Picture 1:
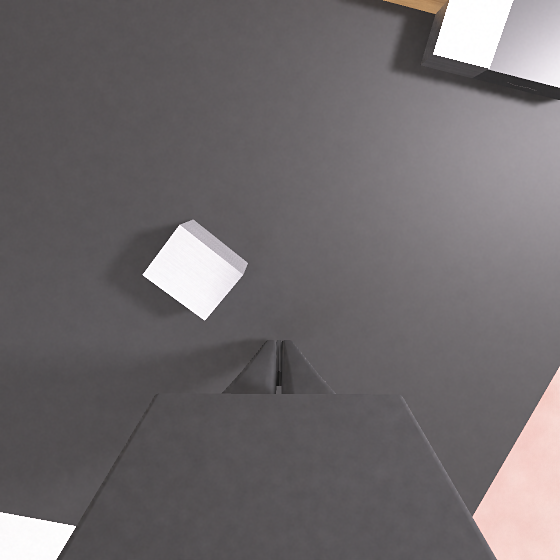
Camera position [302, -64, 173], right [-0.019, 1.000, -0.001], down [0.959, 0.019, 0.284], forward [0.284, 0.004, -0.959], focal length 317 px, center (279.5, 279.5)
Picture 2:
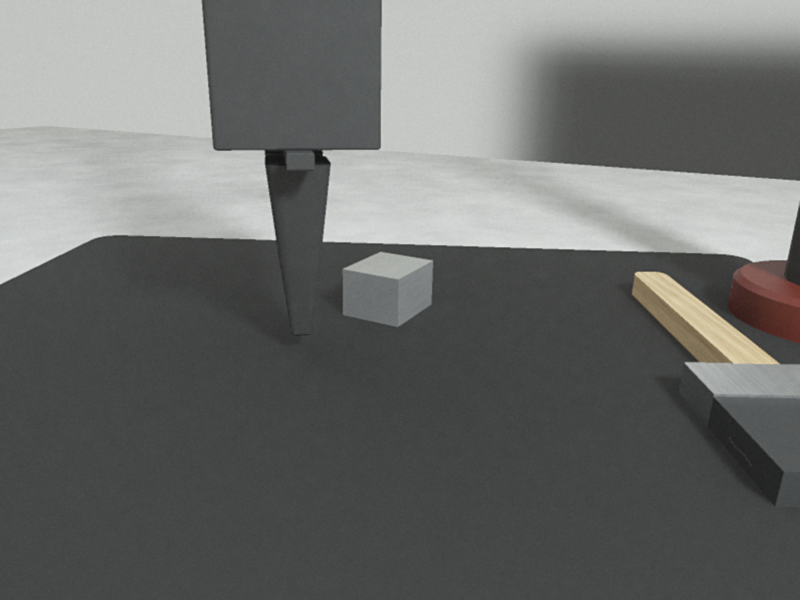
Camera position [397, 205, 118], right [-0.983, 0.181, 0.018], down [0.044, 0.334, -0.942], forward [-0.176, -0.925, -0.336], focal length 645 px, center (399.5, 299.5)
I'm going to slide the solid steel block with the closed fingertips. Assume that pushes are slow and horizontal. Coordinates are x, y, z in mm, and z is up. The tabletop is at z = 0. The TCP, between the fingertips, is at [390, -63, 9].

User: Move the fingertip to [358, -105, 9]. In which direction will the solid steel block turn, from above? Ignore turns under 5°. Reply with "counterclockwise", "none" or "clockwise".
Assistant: clockwise

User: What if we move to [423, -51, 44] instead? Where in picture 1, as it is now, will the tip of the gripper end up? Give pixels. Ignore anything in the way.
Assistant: [300, 440]
